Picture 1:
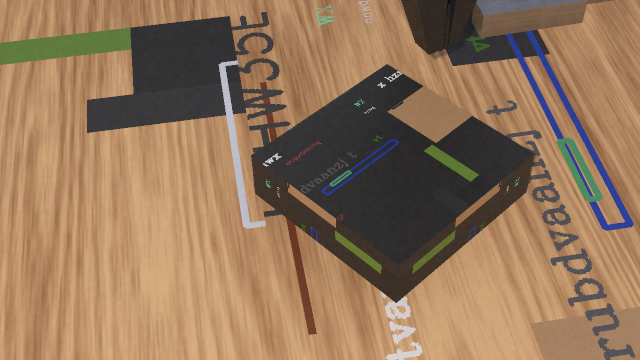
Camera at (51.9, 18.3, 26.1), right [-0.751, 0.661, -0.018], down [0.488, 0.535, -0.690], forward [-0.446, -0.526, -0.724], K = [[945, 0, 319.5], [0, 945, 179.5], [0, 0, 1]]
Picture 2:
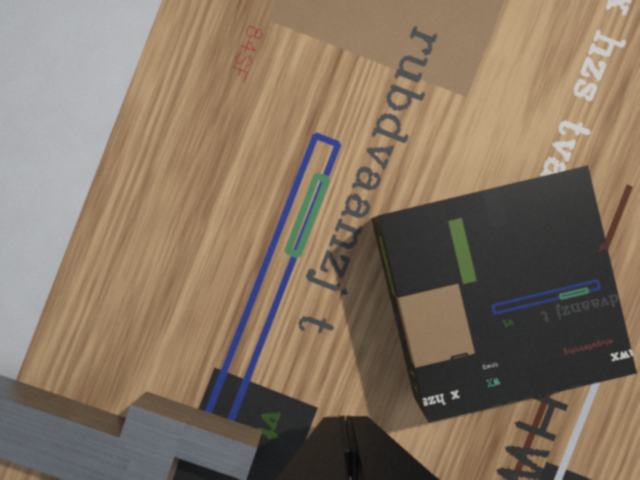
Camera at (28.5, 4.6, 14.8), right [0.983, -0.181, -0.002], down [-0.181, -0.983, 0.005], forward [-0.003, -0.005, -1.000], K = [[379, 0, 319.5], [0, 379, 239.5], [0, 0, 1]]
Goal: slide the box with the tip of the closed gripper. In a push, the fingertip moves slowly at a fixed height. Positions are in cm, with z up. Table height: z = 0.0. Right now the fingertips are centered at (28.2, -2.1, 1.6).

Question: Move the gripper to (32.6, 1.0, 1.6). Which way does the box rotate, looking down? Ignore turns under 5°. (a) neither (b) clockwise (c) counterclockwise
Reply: a

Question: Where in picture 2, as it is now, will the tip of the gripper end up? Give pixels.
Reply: (455, 319)
